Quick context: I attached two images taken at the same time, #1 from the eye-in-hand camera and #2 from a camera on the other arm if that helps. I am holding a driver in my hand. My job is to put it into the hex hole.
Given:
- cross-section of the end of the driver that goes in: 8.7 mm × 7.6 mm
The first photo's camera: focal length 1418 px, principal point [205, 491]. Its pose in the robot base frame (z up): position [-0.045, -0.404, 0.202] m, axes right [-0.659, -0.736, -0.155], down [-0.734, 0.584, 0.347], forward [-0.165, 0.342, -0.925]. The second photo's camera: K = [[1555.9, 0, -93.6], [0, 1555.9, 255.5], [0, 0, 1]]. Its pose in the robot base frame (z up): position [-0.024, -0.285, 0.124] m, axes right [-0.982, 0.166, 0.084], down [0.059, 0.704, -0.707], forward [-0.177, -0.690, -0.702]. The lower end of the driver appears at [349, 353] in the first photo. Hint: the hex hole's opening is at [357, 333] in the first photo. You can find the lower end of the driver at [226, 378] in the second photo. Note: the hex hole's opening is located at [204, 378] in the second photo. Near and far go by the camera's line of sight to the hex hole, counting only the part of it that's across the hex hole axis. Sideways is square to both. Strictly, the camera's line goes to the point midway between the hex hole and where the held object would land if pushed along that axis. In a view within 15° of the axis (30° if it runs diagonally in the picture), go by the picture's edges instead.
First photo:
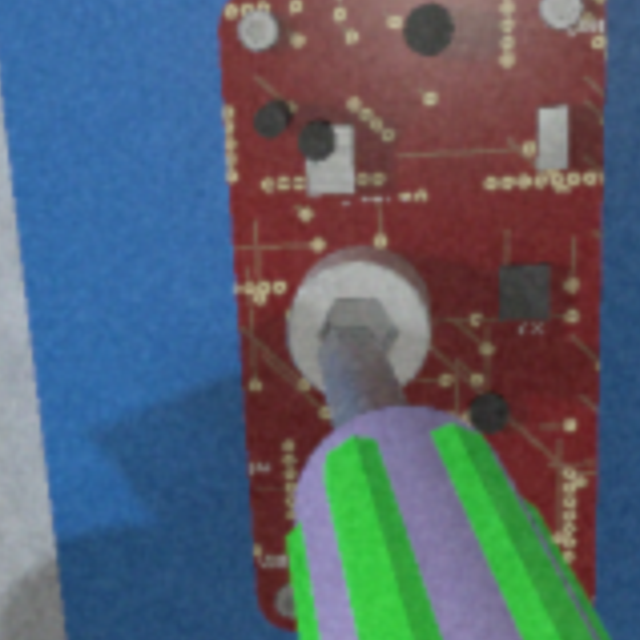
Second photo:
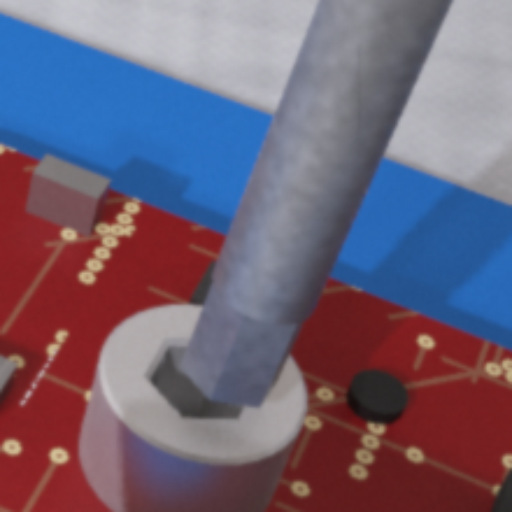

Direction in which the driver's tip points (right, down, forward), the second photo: [-0.18, 0.78, 0.60]
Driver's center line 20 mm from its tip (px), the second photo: [304, 192]
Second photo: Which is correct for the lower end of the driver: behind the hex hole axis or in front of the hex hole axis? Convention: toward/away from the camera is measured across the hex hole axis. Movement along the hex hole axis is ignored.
In front
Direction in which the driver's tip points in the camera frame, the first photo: [0.00, -0.37, 0.93]
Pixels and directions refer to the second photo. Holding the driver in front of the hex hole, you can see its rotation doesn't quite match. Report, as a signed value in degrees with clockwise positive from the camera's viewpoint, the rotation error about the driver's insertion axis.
+4 degrees
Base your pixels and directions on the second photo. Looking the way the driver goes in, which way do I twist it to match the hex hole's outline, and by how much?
Counterclockwise, 4°
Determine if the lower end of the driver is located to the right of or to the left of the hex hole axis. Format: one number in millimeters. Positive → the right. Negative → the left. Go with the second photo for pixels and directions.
1.8
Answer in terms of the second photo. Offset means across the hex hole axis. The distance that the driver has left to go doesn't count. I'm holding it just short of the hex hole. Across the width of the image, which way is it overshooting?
To the right.
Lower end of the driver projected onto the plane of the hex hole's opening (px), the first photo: [350, 349]
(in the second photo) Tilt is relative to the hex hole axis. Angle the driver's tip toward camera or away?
away
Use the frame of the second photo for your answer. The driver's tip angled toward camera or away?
toward
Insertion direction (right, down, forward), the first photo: [0.15, -0.35, 0.93]
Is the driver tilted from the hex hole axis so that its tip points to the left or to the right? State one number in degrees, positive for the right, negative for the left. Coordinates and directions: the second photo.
-3
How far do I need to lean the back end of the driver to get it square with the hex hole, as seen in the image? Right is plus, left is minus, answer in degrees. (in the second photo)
-3°
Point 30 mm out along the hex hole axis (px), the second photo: [292, 115]
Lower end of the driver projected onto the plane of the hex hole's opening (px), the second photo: [221, 394]
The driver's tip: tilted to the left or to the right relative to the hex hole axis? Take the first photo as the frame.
Left
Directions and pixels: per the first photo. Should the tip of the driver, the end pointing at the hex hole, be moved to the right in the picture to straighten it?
Yes
